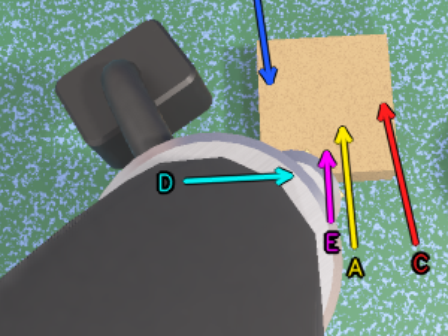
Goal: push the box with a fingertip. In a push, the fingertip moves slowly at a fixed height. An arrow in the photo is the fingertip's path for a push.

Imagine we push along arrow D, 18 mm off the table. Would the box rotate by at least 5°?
Yes
